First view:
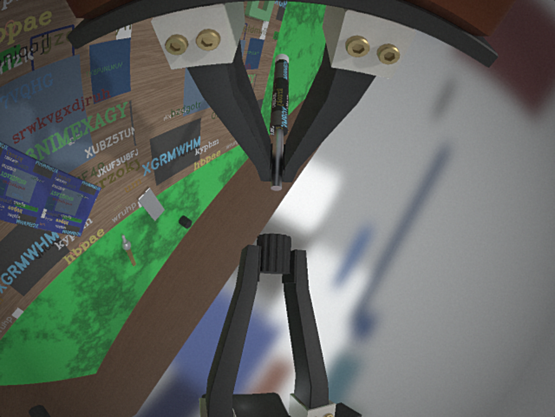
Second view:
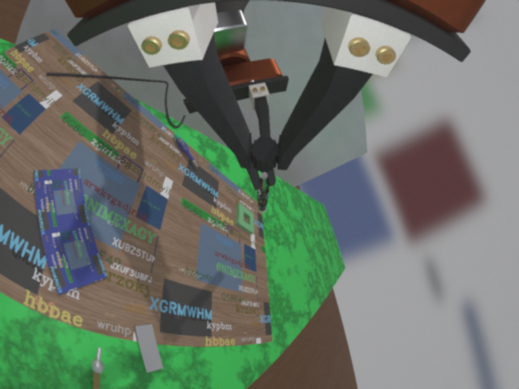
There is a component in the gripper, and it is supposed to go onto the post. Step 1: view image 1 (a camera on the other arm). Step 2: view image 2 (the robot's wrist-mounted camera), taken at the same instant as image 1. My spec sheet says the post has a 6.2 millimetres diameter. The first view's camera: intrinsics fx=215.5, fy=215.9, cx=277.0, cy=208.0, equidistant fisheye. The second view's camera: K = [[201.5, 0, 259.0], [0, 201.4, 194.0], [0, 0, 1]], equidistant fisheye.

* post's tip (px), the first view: (276, 188)
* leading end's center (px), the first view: (274, 237)
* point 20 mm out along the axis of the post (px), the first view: (274, 222)
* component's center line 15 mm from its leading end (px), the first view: (273, 266)
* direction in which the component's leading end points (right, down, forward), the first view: [0.04, -0.93, 0.36]
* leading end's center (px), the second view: (264, 161)
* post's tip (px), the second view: (263, 175)
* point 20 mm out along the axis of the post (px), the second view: (264, 165)
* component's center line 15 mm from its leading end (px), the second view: (264, 151)
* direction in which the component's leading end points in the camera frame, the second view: [0.00, 0.26, 0.97]
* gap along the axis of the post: 28 mm
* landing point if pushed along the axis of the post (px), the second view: (263, 175)
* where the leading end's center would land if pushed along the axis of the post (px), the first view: (276, 188)
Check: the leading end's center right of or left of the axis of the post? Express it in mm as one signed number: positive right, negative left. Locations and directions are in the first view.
0
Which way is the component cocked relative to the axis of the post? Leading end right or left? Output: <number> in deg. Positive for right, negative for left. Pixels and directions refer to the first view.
0.0
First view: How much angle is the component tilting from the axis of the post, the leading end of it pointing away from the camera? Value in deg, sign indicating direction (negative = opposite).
0.0
